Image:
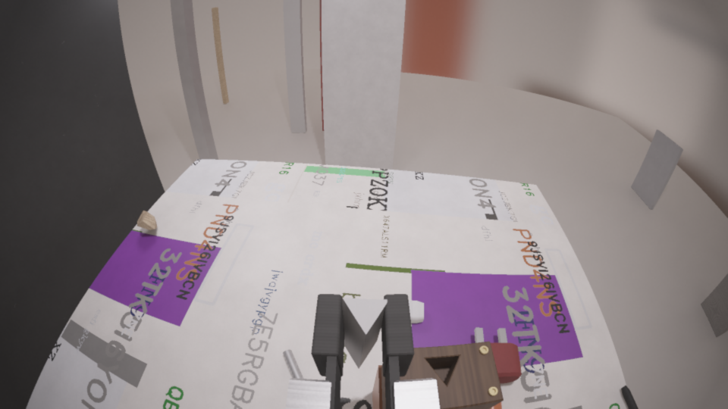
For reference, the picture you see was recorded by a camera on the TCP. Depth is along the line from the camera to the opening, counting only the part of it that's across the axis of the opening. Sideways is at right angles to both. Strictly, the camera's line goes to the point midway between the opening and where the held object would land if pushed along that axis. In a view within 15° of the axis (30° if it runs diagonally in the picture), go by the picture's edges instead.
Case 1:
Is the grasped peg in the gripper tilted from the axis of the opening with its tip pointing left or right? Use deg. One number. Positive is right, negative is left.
-2.8
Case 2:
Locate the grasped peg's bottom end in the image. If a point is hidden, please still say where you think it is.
[358, 349]
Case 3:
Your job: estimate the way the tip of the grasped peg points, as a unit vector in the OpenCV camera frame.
[-0.08, 0.78, 0.62]
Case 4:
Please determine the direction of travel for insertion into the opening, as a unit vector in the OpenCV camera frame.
[-0.03, 0.79, 0.62]
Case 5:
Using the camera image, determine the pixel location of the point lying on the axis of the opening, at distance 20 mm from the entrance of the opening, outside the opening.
[456, 350]
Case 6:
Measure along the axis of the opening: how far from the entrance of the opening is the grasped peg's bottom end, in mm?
5.9 mm
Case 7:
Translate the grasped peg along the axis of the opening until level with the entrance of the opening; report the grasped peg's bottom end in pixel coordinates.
[358, 354]
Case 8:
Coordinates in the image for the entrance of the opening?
[444, 366]
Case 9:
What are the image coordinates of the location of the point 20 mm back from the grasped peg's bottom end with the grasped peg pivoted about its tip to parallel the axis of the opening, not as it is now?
[359, 331]
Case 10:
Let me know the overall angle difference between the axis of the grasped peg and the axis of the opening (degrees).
3.0
